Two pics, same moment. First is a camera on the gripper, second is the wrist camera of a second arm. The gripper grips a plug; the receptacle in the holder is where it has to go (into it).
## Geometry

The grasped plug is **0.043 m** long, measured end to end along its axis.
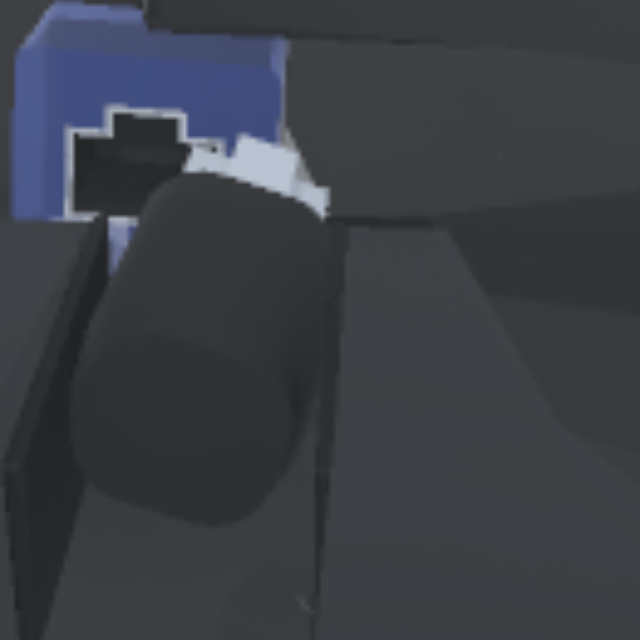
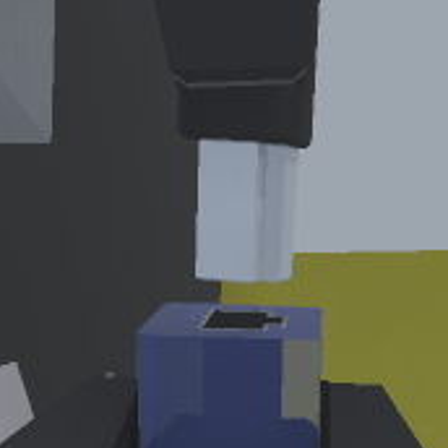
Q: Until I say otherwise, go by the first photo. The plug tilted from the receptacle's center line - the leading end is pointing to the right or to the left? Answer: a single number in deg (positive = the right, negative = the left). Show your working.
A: Leading end at (250, 203)
30 mm back along its center line: (208, 343)
If it were straight, that would be at (226, 357)
The difference has a component of 20.3 px to the left
At about 15.07 px/mm, that's 20.3 / 15.07 = 1.3 mm
Its tail end leans asin(1.3 / 30) = 2° that way, so its leading end points to the right
Final answer: 2
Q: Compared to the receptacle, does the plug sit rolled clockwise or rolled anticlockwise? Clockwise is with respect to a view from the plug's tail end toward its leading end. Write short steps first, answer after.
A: Across its leading end, its midline runs from (183, 181) to (316, 224)
Matched to the receptacle, that would run from (180, 196) to (319, 210)
So it's rolled about 13° clockwise
Final answer: Clockwise
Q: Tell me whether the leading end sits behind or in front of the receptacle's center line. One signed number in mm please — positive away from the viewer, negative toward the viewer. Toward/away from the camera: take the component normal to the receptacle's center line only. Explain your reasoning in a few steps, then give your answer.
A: The first photo: leading end at (250, 203), receptacle at (143, 179)
The second photo: leading end at (240, 277), receptacle at (237, 319)
Let g be the gap along the axis, d the offset away from the first photo's camera, and s the offset to the right in the first photo
s ≈ 9.2 mm
In the first photo it looks -1.0 mm out along the axis: 0.35 g + 0.93 d - 0.08 s = -1.0
In the second photo it looks 4.9 mm out along the axis: 0.98 g + 0.05 d - 0.18 s = 4.9
Solving: g = 6.8 mm, d = -2.9 mm
Final answer: -2.9
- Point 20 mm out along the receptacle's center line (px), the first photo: (114, 266)
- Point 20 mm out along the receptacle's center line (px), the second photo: (237, 158)
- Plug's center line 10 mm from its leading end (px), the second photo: (243, 189)
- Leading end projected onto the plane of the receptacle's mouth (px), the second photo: (239, 334)
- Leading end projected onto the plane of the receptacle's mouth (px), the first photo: (254, 176)
